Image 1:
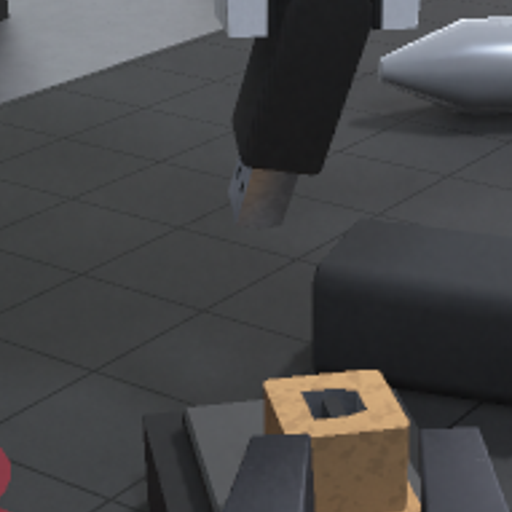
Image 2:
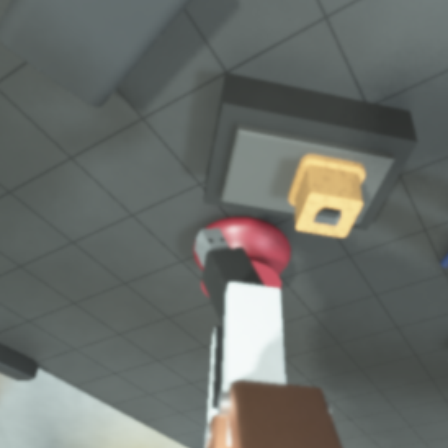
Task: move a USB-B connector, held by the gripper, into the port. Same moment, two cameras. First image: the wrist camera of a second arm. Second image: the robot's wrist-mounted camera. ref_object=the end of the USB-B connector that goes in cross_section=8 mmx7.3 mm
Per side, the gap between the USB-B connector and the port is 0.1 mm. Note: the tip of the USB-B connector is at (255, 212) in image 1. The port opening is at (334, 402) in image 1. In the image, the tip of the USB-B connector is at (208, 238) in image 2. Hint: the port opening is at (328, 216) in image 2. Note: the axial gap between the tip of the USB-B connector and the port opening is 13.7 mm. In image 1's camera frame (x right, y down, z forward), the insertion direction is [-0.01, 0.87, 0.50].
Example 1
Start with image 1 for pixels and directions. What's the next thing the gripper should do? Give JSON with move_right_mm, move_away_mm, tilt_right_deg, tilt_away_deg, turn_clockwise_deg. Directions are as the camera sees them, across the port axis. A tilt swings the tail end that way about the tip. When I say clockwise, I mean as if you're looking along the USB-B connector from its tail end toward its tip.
{"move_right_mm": 11.0, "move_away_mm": -35.3, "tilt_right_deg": -15, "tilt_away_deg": 18, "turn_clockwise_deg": 0}
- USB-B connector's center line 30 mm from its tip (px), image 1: (308, 42)
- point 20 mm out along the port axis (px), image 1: (335, 264)
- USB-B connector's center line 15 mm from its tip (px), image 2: (225, 270)
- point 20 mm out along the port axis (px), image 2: (332, 265)
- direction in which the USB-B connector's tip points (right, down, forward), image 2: [-0.36, -0.69, 0.62]
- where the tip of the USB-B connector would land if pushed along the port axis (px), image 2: (211, 205)
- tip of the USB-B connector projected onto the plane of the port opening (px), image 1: (257, 296)
